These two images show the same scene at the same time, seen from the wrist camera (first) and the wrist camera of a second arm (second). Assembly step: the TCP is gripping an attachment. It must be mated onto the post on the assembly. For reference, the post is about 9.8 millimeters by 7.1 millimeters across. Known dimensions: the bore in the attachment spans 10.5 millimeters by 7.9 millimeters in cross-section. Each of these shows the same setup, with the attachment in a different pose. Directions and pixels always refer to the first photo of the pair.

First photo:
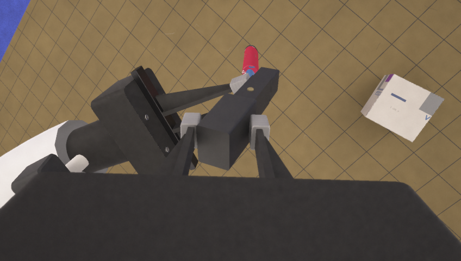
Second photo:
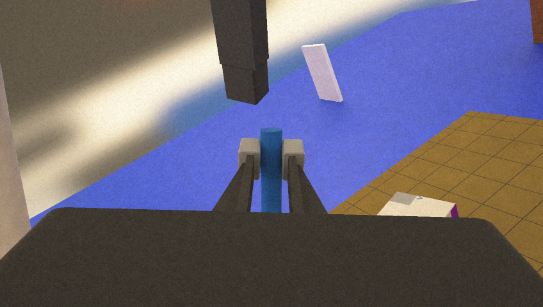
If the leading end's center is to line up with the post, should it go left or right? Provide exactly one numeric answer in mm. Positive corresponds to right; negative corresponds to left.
-15
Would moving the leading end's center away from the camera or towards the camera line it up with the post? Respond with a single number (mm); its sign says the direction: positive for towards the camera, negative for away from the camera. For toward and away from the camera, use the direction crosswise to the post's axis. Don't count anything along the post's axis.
-17
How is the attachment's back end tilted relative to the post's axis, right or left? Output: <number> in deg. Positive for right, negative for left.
-21
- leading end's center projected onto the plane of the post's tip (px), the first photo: (268, 74)
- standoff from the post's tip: 12 mm

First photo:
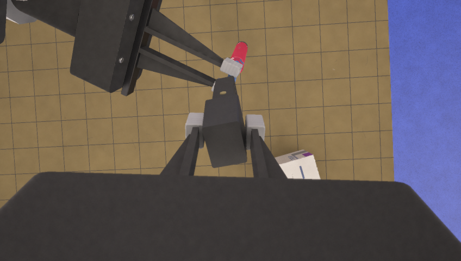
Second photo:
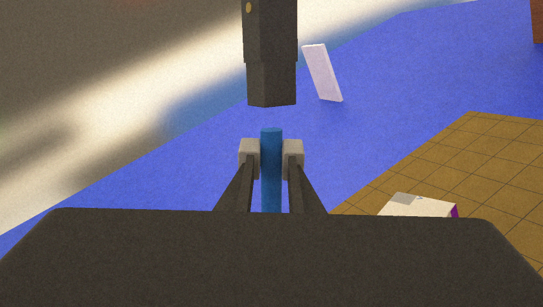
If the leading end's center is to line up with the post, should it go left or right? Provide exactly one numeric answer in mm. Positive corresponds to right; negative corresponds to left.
1
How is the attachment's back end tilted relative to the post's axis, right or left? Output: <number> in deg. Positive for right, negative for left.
5
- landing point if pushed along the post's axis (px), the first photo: (228, 83)
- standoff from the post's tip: 11 mm

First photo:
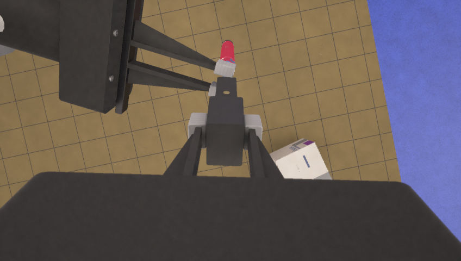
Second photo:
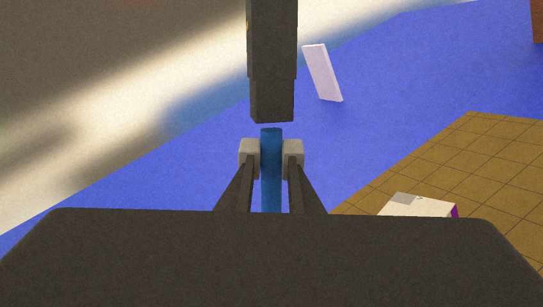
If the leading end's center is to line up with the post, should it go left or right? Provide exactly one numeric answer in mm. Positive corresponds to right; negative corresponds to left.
0
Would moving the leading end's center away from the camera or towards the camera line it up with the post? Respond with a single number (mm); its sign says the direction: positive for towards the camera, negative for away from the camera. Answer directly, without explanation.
0
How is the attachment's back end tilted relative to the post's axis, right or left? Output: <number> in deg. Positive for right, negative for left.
0
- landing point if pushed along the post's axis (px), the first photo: (226, 85)
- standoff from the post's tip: 5 mm

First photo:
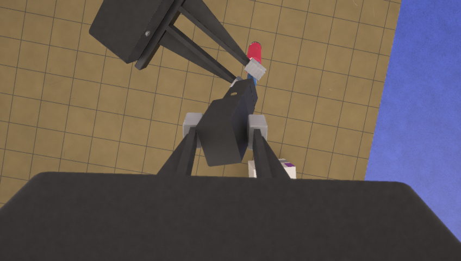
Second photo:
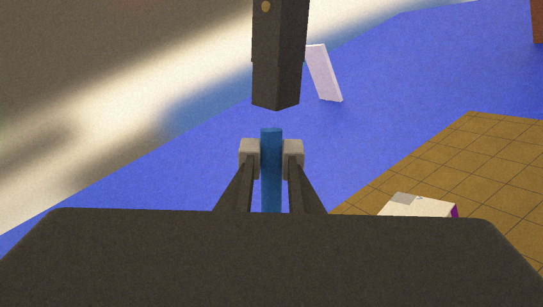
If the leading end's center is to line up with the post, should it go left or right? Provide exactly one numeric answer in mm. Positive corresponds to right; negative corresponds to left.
3
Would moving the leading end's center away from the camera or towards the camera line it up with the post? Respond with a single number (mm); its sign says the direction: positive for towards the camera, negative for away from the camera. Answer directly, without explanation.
0
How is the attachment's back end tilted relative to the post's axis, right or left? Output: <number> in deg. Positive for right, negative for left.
-6
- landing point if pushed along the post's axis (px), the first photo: (247, 85)
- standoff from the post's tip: 12 mm

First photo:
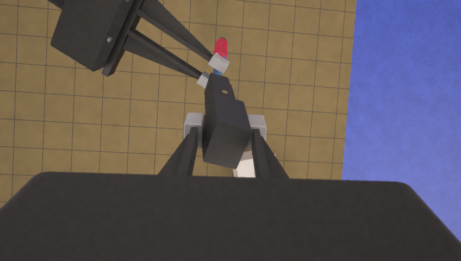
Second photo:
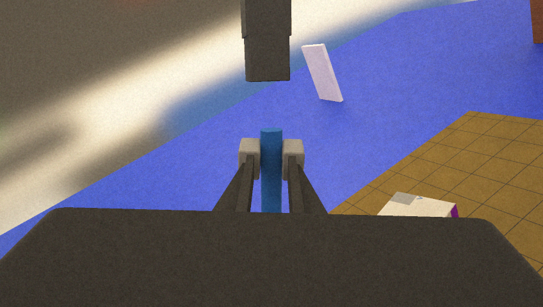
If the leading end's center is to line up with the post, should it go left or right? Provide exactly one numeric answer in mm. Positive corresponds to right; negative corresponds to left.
0
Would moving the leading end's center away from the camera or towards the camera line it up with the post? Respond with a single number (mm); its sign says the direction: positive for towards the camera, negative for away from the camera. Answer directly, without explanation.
-2
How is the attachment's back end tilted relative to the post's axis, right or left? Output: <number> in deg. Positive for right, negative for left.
6
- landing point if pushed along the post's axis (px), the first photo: (217, 77)
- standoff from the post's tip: 21 mm
